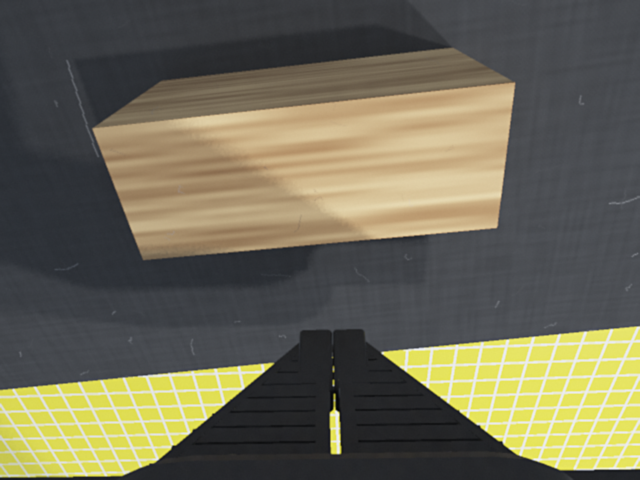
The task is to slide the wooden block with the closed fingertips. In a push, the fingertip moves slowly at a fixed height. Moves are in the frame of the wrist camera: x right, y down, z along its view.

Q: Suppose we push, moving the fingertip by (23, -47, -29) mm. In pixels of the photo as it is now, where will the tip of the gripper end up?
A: (448, 150)

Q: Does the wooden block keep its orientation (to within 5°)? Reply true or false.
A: false

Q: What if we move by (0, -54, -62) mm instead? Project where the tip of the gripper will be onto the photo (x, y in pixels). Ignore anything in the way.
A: (345, 43)

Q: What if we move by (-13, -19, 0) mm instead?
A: (283, 272)

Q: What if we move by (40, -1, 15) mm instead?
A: (460, 325)

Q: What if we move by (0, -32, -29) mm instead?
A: (336, 221)

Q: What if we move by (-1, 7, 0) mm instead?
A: (329, 368)

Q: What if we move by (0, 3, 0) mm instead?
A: (332, 351)
